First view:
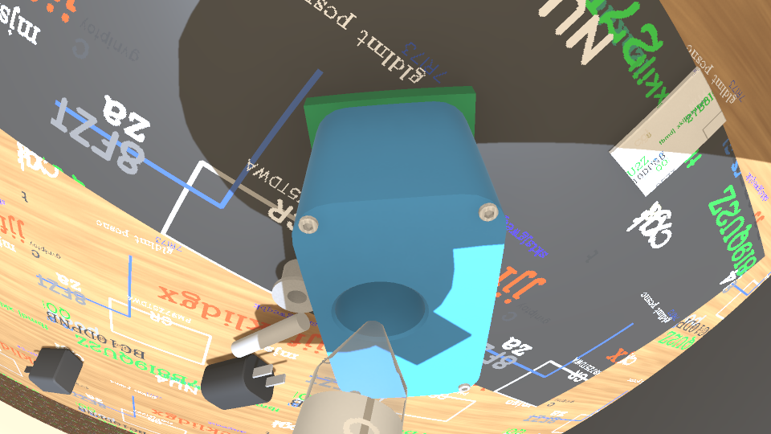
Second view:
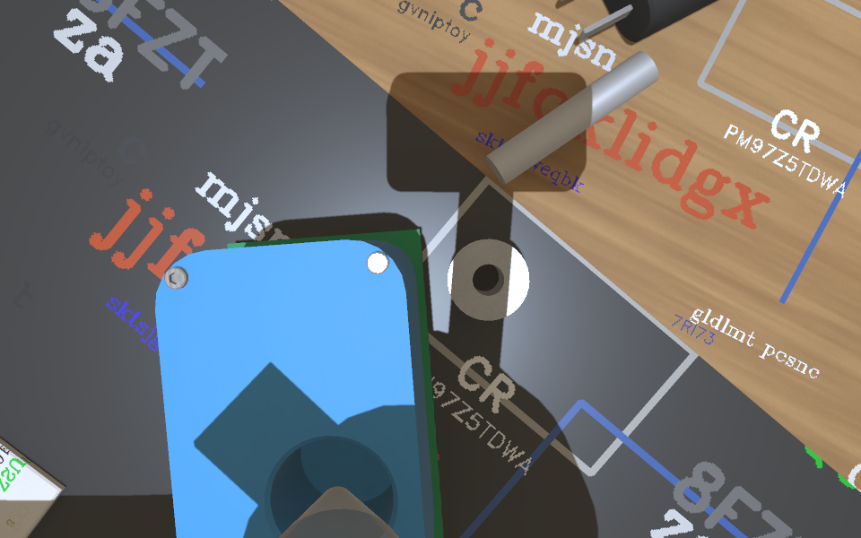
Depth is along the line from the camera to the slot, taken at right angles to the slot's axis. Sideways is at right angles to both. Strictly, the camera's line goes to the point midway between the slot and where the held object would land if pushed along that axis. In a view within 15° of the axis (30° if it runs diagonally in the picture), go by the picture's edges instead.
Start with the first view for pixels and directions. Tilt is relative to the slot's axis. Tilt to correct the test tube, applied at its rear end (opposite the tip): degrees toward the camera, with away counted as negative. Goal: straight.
-9°
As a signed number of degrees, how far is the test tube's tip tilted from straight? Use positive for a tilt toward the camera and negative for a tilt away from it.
-9°
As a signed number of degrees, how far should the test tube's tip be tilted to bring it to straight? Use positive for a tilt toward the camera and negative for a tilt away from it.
+9°
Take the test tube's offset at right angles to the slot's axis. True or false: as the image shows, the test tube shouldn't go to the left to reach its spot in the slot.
True
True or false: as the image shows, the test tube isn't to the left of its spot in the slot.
False
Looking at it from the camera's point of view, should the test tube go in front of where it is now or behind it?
front
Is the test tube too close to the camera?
No.
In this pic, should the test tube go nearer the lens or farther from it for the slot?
Nearer
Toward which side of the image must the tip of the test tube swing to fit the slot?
Left
